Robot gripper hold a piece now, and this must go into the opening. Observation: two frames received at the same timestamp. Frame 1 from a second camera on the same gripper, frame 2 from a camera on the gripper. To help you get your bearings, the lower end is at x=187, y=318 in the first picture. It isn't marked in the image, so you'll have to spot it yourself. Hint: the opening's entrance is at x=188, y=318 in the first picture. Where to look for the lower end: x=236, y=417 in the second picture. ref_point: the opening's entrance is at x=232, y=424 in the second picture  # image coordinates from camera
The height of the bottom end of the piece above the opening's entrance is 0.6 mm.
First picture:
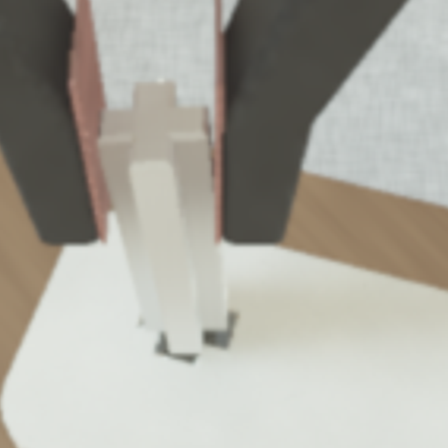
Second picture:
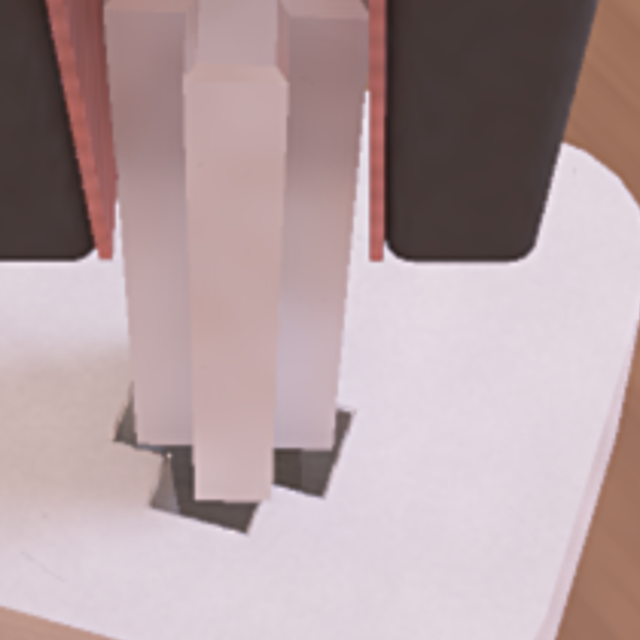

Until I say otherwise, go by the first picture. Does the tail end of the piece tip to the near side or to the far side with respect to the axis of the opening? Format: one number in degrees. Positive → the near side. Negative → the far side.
-1
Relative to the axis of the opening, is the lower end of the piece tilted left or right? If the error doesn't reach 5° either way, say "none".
none
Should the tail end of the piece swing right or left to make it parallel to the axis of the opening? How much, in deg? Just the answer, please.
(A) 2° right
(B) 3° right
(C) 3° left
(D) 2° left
B
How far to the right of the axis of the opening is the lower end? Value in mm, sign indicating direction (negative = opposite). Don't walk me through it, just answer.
-0.3
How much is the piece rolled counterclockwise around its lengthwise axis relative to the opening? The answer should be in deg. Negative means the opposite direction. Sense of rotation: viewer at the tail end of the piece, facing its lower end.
17
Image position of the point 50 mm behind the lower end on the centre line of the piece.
x=155, y=139
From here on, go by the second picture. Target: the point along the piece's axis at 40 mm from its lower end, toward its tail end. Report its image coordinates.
x=238, y=111
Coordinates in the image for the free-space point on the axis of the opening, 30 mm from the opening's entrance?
x=207, y=204
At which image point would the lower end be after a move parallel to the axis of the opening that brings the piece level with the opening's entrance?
x=236, y=421
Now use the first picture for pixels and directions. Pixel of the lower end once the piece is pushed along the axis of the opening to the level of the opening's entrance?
x=187, y=320
